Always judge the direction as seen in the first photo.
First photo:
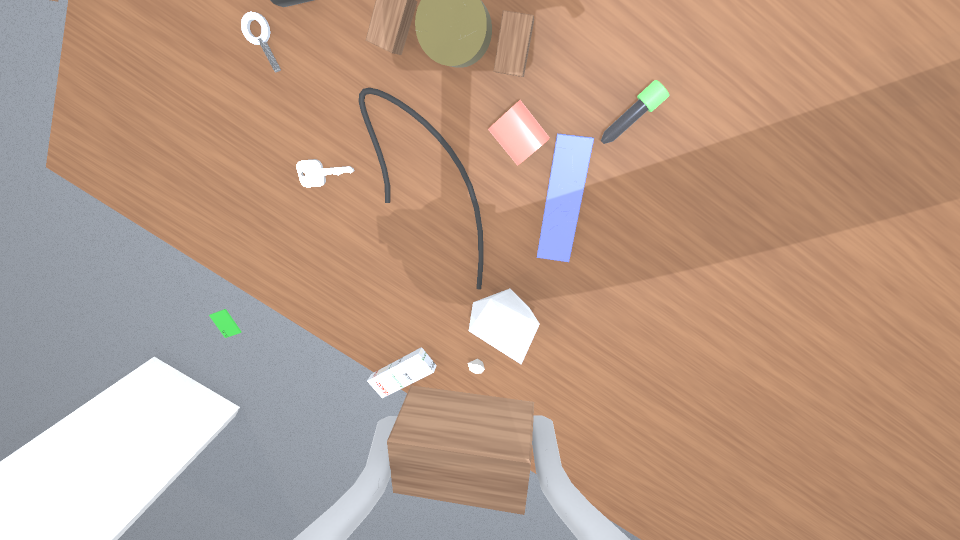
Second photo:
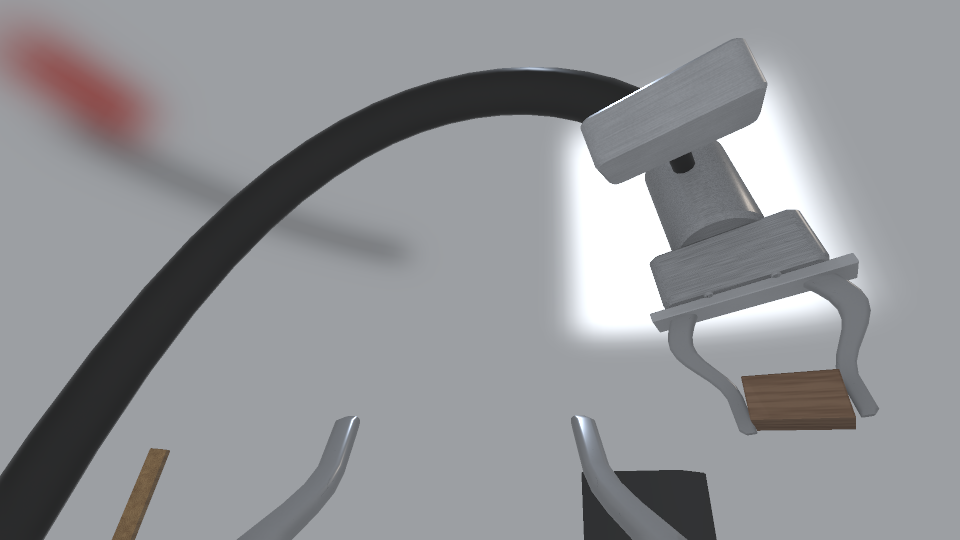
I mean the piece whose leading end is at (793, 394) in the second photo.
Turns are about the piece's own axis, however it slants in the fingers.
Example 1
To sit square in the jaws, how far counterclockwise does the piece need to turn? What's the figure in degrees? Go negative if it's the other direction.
9
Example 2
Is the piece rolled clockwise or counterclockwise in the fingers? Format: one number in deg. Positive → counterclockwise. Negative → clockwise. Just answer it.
-9
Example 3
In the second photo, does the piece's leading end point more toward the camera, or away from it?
Toward
